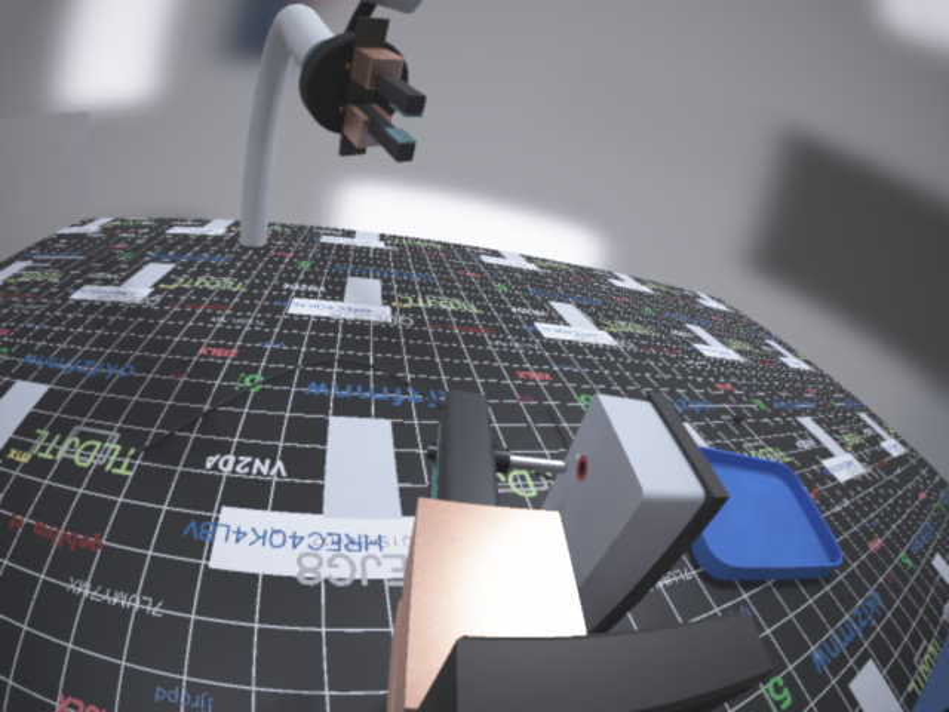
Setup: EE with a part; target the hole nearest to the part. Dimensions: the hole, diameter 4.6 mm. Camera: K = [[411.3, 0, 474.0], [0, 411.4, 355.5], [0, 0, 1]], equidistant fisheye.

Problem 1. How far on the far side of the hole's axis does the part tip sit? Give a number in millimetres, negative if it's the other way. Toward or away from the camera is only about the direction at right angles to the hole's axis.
-1.5

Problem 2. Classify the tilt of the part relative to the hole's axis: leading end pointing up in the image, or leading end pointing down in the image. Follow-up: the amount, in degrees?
0°
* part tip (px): (565, 467)
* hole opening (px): (582, 468)
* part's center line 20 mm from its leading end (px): (500, 460)
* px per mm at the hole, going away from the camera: 1.4
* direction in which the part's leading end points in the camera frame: [0.98, 0.17, 0.14]
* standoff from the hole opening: 6.2 mm
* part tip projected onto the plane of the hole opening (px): (584, 469)
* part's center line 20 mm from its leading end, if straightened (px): (500, 460)
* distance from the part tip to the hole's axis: 1.5 mm
